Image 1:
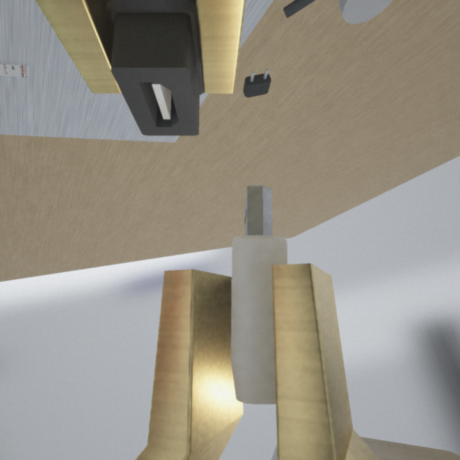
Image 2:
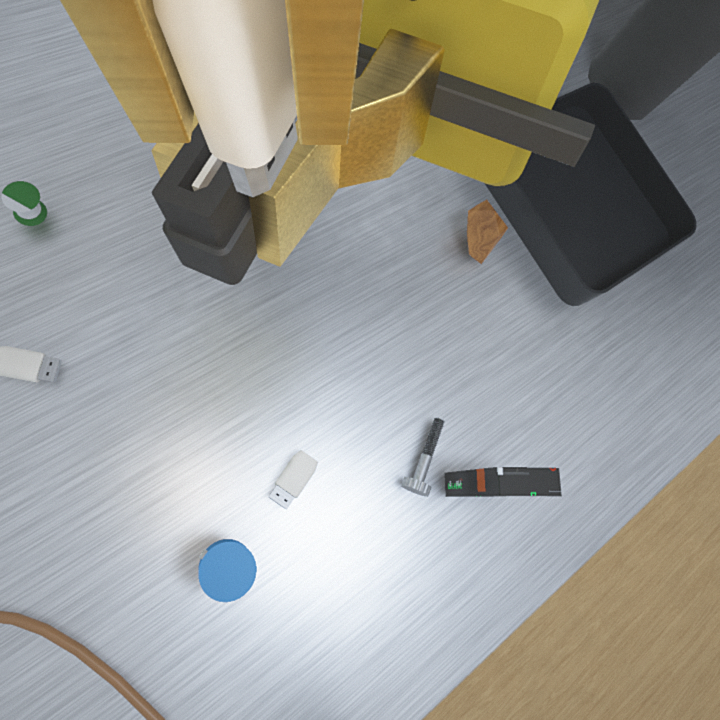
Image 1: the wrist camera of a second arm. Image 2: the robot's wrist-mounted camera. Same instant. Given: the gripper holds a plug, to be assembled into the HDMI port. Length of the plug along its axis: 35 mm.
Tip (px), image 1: [257, 195]
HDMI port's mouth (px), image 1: [161, 107]
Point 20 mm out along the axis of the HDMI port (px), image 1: [157, 211]
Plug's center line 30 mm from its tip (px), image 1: [257, 359]
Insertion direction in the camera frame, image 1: [0.00, -0.98, 0.20]
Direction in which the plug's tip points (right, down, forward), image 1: [0.01, -0.99, 0.16]
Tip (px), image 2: [270, 160]
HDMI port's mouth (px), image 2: [208, 161]
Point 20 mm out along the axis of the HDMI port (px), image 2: [177, 70]
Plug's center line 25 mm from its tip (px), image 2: [233, 7]
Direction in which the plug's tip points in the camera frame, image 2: [0.01, 0.29, 0.96]
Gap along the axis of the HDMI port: 15.3 mm
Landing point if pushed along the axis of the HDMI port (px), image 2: [282, 219]
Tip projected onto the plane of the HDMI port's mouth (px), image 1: [256, 122]
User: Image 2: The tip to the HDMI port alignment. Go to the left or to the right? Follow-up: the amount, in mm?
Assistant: Left, 10.0 mm
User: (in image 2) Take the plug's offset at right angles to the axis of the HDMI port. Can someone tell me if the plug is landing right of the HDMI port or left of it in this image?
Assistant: It's landing right of it.
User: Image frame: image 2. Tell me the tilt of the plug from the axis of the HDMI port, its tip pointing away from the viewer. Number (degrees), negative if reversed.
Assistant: 1
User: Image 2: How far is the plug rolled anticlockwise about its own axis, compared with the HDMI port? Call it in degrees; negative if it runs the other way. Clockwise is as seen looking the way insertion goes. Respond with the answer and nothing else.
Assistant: 1
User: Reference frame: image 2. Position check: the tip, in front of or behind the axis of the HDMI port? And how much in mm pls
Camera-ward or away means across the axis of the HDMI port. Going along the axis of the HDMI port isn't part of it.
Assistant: In front, 15.9 mm
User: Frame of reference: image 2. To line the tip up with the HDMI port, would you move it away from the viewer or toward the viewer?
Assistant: Away
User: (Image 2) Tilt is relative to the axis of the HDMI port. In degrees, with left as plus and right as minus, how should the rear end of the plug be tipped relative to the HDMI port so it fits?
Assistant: -2°
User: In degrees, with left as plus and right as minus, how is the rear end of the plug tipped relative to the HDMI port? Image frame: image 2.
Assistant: +2°
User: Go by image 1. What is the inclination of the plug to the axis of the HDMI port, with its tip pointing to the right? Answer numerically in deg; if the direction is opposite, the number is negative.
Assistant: 1
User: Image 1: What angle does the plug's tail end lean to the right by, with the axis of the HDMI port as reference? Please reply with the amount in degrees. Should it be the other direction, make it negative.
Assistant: -1
